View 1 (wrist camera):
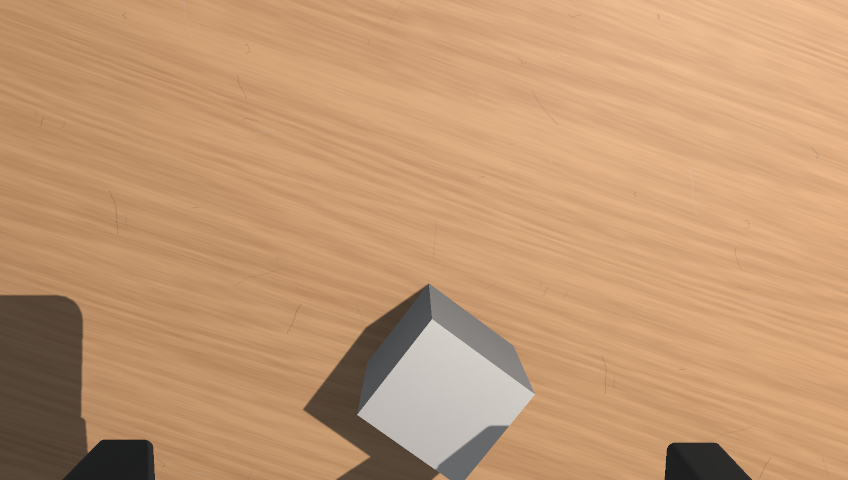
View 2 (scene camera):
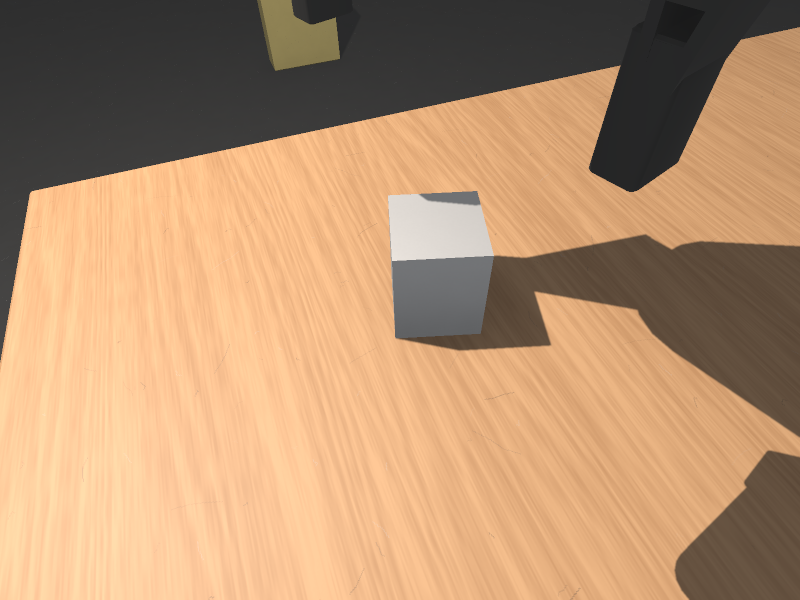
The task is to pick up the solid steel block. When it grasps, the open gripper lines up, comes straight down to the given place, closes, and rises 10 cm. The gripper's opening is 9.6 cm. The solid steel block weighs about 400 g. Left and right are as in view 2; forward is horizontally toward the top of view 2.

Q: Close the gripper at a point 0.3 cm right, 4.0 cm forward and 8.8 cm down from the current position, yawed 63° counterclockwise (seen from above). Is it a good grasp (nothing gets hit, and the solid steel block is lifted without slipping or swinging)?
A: No
